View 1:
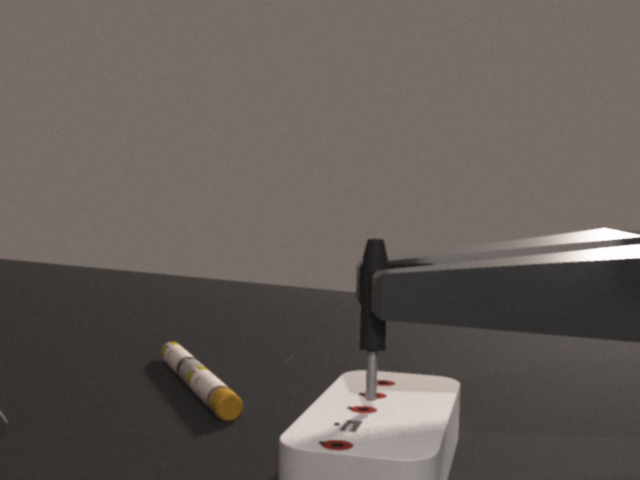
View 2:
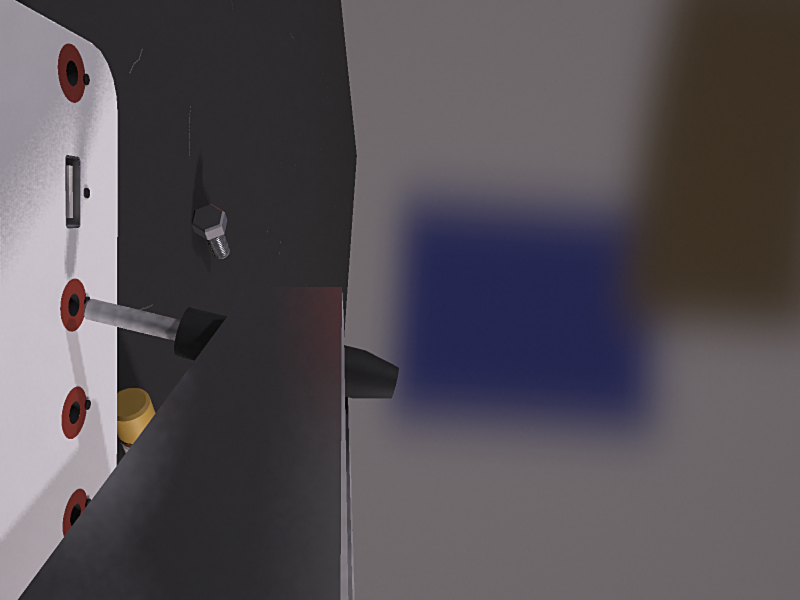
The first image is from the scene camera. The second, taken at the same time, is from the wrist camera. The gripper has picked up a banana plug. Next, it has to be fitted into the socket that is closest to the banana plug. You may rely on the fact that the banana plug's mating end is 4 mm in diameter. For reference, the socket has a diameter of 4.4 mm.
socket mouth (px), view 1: (363, 409)
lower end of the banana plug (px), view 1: (370, 400)
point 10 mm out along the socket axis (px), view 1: (364, 382)
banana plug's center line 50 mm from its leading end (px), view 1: (375, 263)
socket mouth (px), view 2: (73, 305)
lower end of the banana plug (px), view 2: (86, 308)
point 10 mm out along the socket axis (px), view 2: (127, 308)
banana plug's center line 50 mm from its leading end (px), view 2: (349, 371)
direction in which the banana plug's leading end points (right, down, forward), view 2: [-0.97, -0.24, -0.08]
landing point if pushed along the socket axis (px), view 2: (66, 307)
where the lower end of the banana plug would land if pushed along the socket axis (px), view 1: (370, 410)

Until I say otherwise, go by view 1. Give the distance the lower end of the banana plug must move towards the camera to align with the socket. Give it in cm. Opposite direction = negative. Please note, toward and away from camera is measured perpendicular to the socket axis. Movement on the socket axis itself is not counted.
-0.05

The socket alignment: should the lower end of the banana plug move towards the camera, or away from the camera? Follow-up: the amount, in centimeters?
away, 0.05 cm

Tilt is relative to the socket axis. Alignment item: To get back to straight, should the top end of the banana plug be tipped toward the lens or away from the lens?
The top end should be tipped 11° toward the lens.
